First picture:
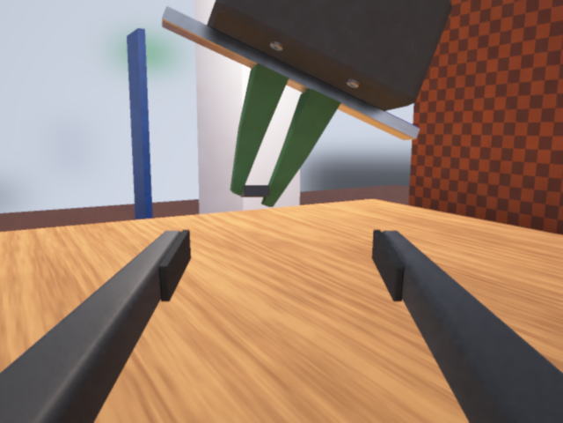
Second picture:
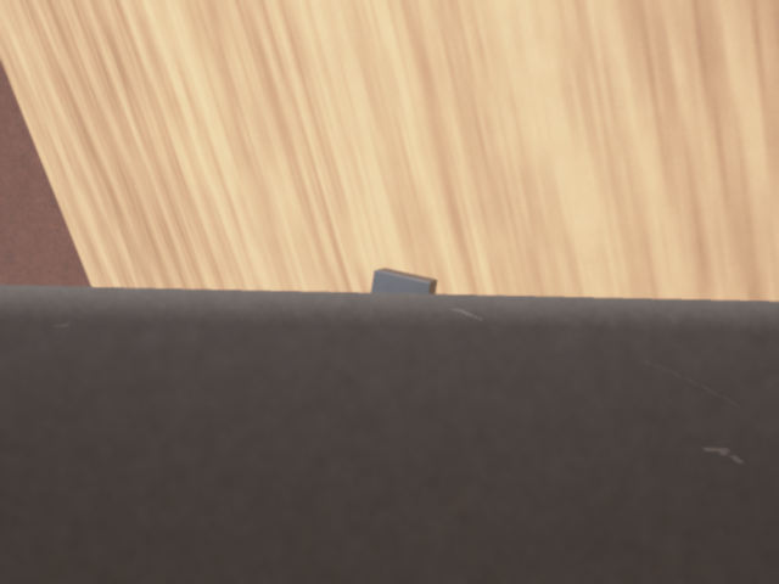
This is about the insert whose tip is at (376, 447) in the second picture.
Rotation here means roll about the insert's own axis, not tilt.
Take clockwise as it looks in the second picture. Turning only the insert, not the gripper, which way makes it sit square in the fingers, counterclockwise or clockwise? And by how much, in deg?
counterclockwise, 22 degrees
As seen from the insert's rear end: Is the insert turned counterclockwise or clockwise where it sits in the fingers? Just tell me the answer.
clockwise
